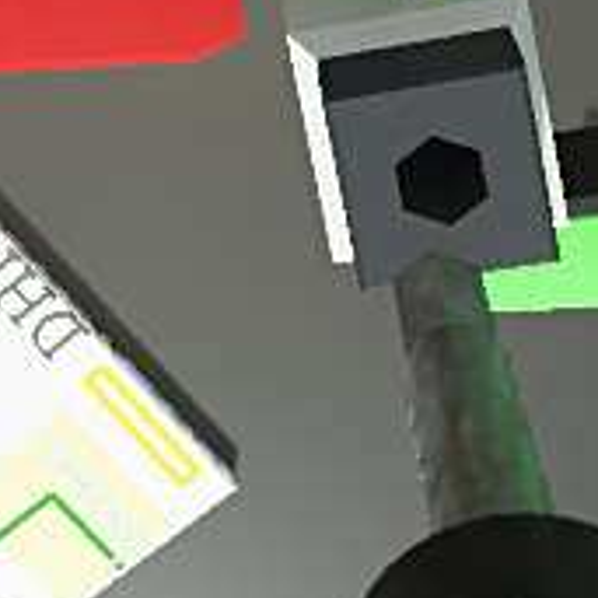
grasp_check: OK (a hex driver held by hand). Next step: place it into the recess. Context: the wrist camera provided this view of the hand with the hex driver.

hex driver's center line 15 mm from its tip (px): (468,419)
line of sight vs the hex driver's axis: 24.2°
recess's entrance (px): (441,180)
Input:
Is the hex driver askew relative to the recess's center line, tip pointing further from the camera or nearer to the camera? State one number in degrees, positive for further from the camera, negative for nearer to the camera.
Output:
0.0
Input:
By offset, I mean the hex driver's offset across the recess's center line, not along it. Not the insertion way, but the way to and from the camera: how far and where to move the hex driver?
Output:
2 mm closer to the camera
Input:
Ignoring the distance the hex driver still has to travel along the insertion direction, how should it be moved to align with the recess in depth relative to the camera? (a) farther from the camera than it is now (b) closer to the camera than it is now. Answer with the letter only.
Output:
b
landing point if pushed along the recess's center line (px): (422,219)
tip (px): (439,292)
